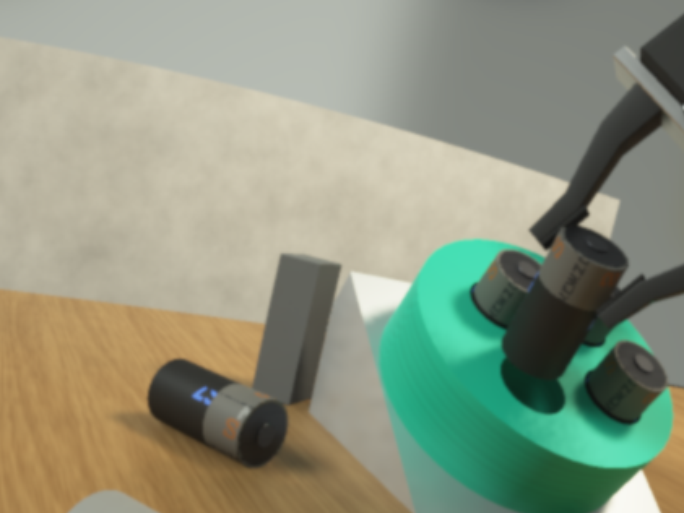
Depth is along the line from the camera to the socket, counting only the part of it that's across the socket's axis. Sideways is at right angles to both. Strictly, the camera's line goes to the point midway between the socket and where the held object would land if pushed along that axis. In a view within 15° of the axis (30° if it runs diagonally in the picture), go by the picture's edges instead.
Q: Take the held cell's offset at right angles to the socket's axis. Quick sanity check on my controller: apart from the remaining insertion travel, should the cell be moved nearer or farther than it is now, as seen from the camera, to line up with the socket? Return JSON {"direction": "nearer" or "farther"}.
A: {"direction": "nearer"}

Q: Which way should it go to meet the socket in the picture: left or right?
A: Right

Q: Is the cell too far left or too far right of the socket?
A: left

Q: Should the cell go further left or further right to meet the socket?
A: right

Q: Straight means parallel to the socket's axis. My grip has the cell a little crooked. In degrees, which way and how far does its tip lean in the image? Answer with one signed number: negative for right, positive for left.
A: -8°

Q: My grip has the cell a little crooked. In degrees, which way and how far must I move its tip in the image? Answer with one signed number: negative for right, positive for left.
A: 8°

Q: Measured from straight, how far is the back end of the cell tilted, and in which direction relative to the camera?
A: 2°, away from the camera

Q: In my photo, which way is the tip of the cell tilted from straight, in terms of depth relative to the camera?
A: Toward the camera
